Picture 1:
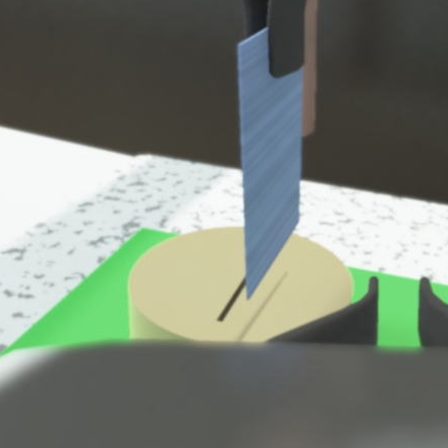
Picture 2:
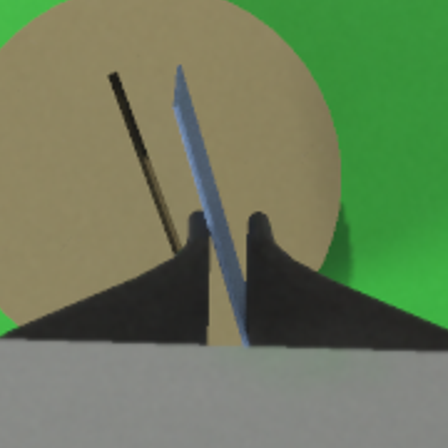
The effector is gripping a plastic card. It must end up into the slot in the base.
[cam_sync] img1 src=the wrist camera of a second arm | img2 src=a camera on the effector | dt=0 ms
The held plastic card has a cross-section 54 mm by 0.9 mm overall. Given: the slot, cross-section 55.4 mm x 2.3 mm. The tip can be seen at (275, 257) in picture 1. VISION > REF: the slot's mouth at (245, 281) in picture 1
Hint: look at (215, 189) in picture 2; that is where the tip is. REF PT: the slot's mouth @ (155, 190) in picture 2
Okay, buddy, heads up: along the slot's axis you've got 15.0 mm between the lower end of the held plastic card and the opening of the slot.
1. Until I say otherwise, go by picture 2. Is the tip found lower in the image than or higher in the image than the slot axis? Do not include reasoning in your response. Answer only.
Higher
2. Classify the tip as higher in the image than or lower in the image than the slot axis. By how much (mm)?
Higher, 1 mm
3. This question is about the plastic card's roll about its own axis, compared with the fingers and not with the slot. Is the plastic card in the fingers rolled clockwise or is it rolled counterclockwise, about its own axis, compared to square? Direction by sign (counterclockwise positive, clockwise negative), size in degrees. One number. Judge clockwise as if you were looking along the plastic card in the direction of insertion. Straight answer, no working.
17.5
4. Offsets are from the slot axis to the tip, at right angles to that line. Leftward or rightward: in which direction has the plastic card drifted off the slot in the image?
Rightward
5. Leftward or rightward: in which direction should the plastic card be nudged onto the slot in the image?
Leftward
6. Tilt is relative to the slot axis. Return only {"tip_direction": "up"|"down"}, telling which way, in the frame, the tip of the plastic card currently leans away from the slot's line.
{"tip_direction": "up"}
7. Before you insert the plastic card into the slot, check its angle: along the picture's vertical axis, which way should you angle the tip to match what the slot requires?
Down
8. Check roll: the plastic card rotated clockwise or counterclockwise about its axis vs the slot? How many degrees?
Clockwise, 4.0°
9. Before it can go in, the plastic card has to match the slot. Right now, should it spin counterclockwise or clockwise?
counterclockwise
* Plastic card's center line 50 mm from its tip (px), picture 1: (275, 133)
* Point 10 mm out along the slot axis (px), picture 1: (246, 258)
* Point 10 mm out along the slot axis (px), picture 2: (155, 193)
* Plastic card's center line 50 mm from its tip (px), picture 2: (223, 241)
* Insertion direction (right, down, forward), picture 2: [0.01, 0.02, 1.00]
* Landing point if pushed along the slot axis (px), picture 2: (212, 184)
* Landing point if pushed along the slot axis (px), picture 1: (273, 291)
